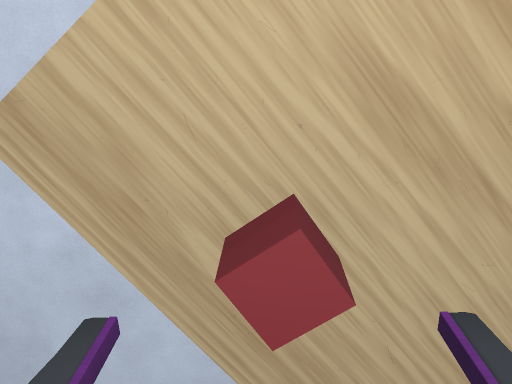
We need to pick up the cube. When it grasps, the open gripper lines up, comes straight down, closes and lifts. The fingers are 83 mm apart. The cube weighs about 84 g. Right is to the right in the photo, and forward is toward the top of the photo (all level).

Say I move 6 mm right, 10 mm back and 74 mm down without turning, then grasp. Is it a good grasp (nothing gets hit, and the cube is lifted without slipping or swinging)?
No.

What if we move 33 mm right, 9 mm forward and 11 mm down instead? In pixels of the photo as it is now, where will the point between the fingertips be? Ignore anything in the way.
(397, 271)

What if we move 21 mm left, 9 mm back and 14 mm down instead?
(205, 315)

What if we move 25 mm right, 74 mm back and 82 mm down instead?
(319, 341)
